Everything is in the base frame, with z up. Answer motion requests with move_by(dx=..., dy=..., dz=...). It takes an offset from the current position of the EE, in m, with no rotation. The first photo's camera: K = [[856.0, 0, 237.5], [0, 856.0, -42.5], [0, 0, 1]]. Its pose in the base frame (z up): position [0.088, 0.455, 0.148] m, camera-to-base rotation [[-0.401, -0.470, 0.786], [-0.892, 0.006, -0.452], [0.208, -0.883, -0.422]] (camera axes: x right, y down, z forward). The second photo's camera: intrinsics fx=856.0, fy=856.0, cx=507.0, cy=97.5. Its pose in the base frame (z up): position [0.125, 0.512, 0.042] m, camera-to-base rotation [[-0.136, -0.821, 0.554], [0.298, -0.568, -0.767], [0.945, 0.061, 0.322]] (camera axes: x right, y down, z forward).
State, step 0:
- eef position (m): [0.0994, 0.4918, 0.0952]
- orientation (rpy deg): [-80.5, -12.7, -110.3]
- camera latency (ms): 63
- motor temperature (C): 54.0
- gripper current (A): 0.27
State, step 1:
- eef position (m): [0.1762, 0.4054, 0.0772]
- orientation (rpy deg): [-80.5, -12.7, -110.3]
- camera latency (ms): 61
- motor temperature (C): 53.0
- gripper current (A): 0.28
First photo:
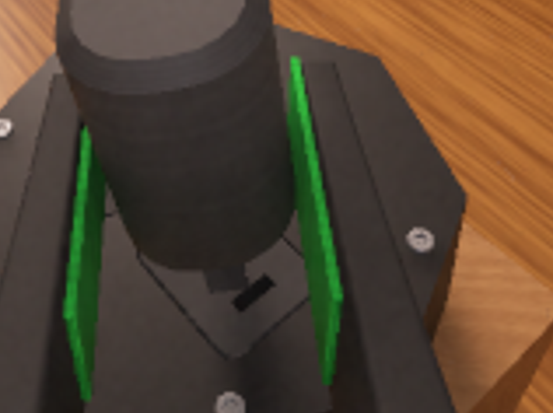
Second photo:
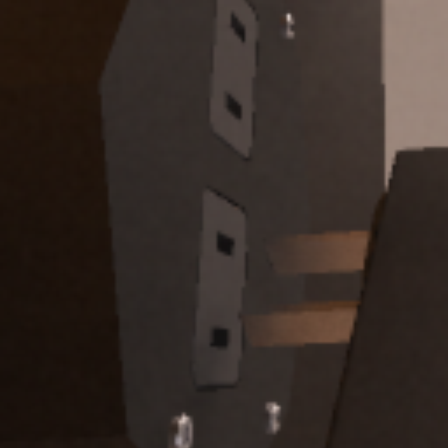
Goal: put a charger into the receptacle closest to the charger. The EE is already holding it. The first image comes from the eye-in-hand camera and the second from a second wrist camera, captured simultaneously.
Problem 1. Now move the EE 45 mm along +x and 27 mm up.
move_by(dx=0.0450, dy=0.0000, dz=0.0270)
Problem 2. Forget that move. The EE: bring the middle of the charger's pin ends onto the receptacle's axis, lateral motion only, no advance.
move_by(dx=0.0002, dy=0.0000, dz=0.0000)
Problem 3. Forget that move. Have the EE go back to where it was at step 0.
move_by(dx=-0.0768, dy=0.0864, dz=0.0180)
